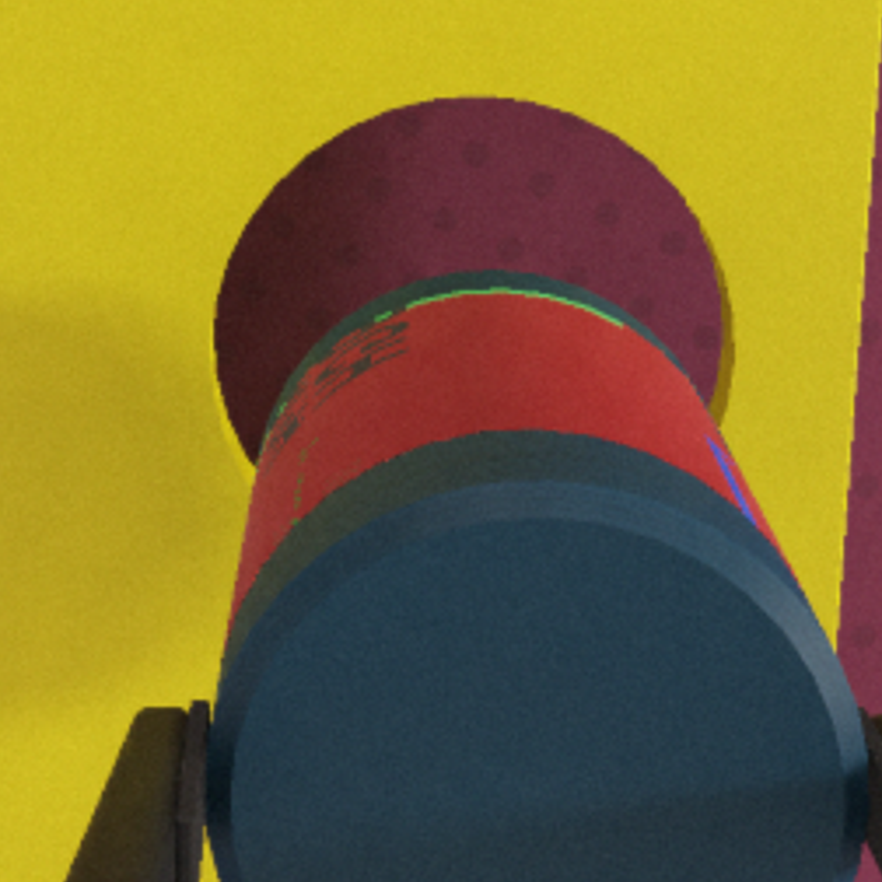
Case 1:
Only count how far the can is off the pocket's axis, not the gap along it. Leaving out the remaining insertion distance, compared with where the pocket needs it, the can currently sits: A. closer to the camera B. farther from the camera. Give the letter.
B

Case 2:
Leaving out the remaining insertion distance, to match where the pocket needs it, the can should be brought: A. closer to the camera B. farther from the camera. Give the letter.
A
